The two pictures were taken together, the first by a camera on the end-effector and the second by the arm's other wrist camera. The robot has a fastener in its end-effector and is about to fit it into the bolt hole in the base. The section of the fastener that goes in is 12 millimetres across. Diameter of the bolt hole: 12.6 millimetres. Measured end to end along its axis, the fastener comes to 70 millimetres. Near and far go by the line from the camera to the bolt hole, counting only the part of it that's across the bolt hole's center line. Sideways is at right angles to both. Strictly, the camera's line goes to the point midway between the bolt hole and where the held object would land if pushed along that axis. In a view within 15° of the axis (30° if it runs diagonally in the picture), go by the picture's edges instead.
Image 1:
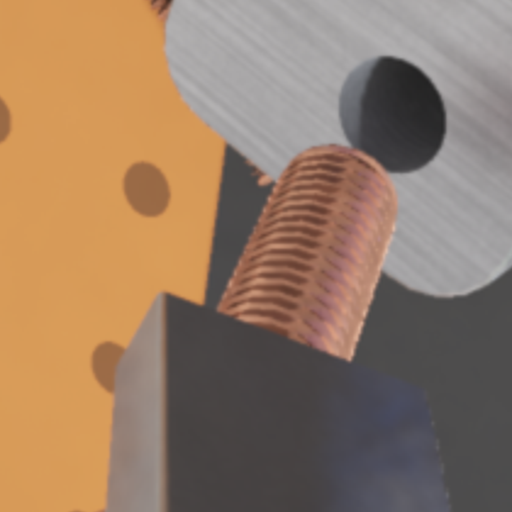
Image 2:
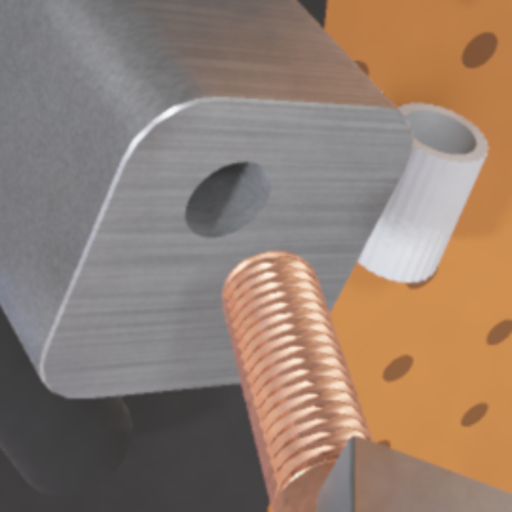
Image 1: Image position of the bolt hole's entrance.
(391, 114)
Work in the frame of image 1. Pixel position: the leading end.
(338, 197)
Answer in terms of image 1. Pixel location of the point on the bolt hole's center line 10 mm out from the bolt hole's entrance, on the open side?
(346, 138)
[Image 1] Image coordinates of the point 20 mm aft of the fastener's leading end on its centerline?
(293, 309)
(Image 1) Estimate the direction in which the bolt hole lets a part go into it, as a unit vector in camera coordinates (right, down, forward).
[0.56, -0.14, 0.82]
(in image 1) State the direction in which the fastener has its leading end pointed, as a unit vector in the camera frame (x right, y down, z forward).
[0.27, -0.34, 0.90]
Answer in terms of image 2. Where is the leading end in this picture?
(269, 288)
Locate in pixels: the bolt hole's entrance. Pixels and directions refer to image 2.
(228, 200)
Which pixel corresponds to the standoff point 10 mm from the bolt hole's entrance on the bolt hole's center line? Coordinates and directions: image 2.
(265, 248)
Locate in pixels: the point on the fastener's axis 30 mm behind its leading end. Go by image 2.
(320, 466)
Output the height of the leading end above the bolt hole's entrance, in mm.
18.4 mm
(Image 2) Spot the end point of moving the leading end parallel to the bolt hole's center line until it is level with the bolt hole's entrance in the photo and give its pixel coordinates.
(200, 194)
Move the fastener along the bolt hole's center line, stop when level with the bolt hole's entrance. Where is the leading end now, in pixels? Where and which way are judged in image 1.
(423, 149)
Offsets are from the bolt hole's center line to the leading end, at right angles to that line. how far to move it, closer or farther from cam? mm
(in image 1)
farther, 1.4 mm
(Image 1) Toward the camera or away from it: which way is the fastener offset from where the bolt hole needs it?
Toward
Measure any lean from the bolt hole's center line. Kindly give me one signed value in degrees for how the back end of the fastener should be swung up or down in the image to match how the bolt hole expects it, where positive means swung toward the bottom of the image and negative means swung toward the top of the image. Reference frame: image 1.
-19°
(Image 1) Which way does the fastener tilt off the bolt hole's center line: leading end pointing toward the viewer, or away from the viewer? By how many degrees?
away, 9 degrees
